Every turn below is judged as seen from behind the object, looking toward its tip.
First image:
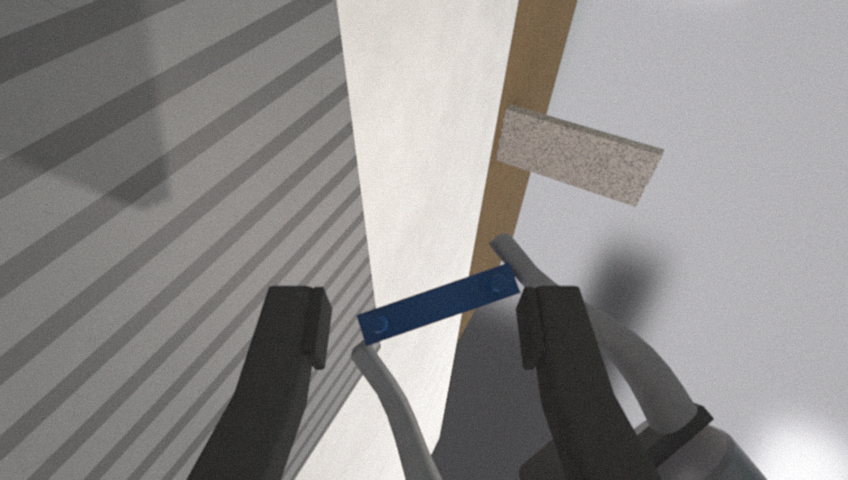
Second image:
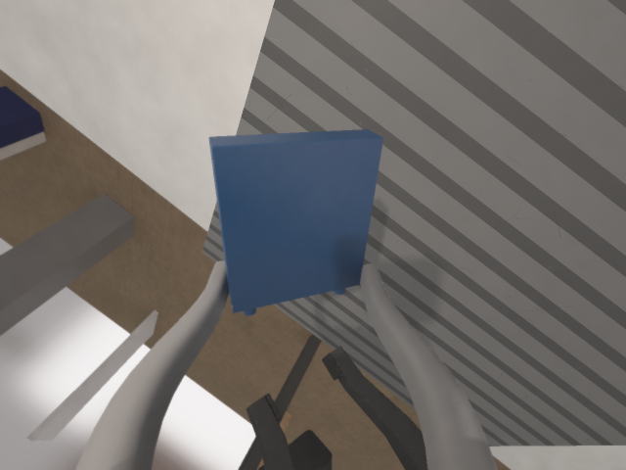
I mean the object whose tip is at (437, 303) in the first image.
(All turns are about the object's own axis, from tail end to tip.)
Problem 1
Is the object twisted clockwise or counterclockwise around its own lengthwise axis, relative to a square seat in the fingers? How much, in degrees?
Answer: 18.7° counterclockwise
